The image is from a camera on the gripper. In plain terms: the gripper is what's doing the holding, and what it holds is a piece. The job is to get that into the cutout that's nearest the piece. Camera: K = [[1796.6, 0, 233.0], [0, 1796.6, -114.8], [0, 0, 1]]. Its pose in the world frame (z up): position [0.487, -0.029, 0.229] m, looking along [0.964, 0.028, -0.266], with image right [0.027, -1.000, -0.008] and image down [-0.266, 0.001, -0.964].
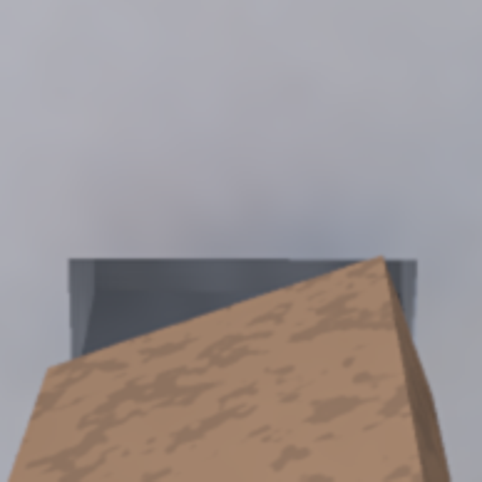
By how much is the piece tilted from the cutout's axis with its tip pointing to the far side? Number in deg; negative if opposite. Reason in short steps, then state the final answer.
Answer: If it were straight, the piece would be seen about 31° from end-on
It's seen about 21° from end-on
Its rear end leans 31 - 21 = 10° to the near side, so its tip points to the far side
Final answer: 10
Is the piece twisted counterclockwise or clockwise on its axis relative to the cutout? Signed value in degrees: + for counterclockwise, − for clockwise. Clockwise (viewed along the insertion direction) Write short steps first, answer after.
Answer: Across its tip, its midline runs from (73, 437) to (407, 325)
Matched to the cutout, that would run from (63, 380) to (417, 382)
So it's rolled about 19° counterclockwise
Final answer: 19
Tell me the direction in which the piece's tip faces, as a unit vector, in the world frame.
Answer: [0.99, 0.00, -0.17]
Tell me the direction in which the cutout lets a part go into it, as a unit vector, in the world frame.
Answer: [1.00, 0.00, 0.00]
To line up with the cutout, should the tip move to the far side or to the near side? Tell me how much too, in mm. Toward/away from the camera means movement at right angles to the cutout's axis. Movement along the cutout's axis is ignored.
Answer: 0.0 mm
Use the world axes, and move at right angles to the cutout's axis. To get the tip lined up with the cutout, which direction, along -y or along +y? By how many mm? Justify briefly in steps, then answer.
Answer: Move right ≈ 0.1 mm, along [0.00, -1.00, -0.05]
Move to the far side ≈ 0.0 mm, along [0.00, 0.05, -1.00]
y: 0.1 × -1.0 + 0.0 × 0.05 = -0.1 mm
Final answer: -y, 0.1 mm
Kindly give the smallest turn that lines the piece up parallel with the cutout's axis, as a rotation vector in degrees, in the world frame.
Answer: [0, -10, 0]
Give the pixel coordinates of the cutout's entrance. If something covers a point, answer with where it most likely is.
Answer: (242, 329)
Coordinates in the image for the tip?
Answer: (239, 381)
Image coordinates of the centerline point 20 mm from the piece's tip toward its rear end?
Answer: (234, 463)
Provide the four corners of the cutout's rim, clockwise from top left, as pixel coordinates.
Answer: (67, 257), (417, 259), (414, 399), (72, 396)
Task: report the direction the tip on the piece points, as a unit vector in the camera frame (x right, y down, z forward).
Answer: [0.03, -0.10, 0.99]
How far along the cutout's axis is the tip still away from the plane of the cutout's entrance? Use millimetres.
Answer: 10.8 mm
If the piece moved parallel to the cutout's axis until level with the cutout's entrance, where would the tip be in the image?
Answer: (242, 329)
